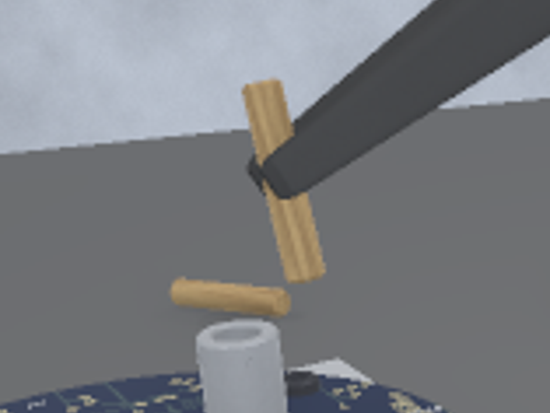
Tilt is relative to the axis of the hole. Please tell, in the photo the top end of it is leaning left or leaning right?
left
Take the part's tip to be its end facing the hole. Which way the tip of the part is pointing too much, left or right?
It points too much to the right.
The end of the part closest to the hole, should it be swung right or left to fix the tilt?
It should be swung left.
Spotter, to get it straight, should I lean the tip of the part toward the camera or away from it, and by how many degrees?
Away from the camera, 11°
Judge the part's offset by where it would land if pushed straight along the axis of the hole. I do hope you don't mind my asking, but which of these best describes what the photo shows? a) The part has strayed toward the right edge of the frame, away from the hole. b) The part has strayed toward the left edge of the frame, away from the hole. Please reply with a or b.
a
